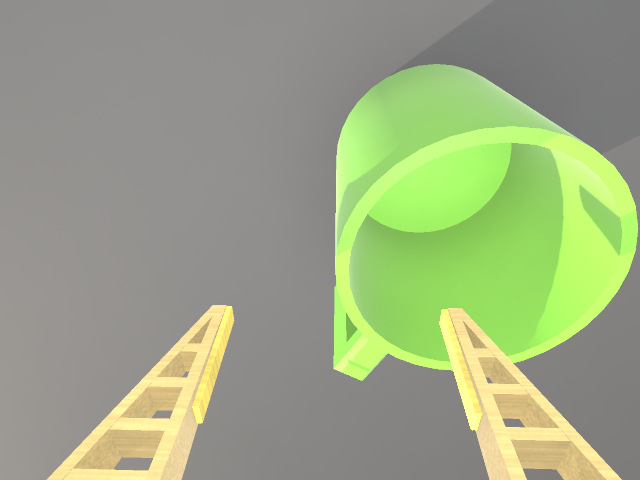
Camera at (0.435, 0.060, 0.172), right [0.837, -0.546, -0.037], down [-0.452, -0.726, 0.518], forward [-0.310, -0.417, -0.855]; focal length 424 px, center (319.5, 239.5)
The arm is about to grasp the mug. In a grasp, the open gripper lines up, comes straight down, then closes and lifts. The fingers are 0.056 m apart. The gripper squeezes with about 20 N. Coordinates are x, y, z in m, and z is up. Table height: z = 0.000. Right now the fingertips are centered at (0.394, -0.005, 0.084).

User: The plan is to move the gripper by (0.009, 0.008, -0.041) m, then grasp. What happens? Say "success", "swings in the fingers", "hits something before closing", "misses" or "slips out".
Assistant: success

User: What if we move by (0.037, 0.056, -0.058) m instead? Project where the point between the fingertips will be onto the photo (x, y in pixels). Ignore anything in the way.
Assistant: (340, 19)

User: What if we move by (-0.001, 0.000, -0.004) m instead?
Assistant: (333, 305)

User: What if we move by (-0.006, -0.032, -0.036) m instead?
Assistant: (368, 312)

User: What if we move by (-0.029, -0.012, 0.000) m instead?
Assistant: (276, 377)

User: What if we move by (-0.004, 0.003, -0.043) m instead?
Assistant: (322, 232)

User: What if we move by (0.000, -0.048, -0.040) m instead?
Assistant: (400, 326)

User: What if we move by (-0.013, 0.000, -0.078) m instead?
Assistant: (312, 206)
